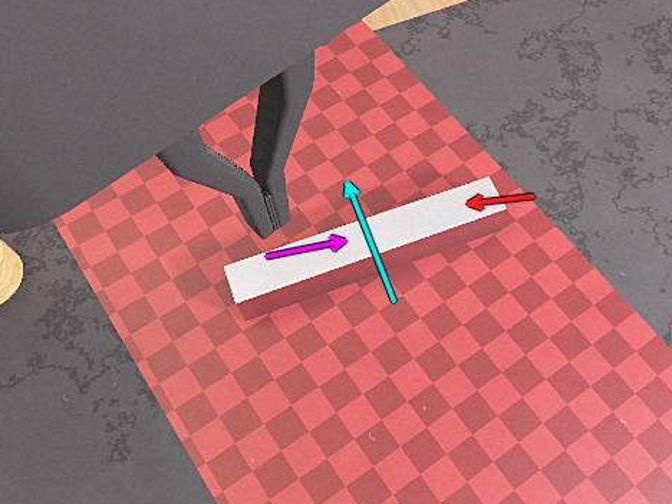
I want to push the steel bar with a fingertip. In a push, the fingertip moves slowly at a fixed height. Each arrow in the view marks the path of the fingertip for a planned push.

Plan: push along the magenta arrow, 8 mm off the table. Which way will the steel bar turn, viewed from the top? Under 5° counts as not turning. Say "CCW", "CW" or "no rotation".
no rotation
